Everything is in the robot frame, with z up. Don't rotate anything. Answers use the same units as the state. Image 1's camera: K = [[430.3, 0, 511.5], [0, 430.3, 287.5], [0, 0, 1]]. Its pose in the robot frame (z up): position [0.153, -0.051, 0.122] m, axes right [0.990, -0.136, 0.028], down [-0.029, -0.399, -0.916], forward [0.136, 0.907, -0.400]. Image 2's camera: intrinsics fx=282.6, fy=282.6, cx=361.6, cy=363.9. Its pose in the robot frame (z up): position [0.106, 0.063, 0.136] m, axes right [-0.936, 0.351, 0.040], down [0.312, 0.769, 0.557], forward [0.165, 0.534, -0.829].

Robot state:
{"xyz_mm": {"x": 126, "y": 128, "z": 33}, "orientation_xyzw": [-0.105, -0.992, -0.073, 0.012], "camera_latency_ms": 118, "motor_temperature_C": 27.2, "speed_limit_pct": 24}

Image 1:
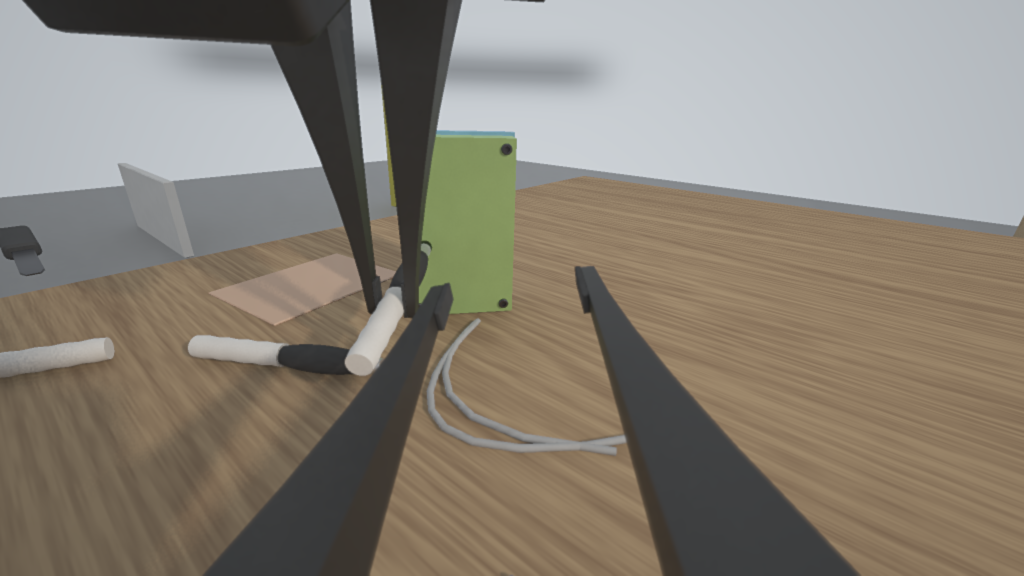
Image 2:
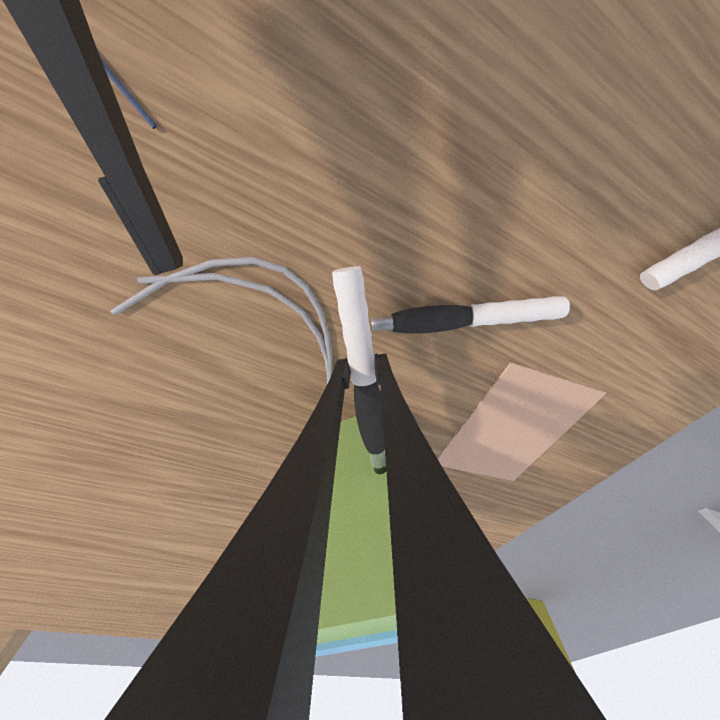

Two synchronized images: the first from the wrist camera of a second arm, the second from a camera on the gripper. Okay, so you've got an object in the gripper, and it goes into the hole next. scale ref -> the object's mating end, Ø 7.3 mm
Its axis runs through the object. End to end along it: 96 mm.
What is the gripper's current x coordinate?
126

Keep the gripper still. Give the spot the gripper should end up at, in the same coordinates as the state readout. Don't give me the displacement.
{"x": 126, "y": 128, "z": 33}

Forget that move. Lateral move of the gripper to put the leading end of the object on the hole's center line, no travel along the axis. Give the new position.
{"x": 126, "y": 128, "z": 33}
